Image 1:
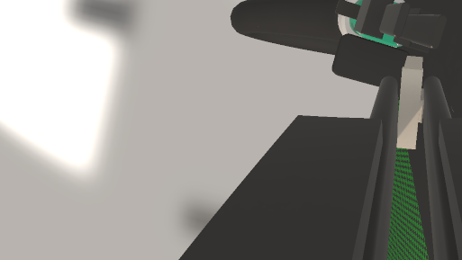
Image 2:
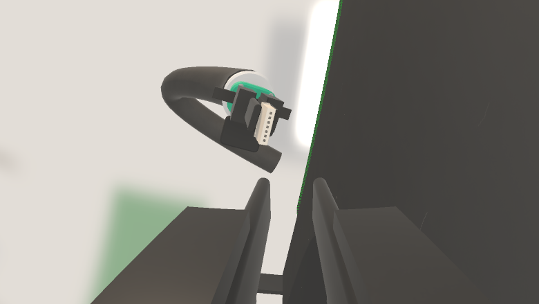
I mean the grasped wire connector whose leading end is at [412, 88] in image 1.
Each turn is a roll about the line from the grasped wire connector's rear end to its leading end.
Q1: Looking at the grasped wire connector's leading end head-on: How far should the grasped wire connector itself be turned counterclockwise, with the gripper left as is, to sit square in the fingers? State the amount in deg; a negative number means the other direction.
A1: -5
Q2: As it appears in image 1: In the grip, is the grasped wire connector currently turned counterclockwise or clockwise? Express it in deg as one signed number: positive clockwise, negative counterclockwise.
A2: 5
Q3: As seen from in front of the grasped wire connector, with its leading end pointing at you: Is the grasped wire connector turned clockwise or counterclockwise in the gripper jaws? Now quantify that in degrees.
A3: 5 degrees counterclockwise
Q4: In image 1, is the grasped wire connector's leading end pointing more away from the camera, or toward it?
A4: Away
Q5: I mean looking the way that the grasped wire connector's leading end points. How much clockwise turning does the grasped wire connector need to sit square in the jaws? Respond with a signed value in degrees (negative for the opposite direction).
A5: -5
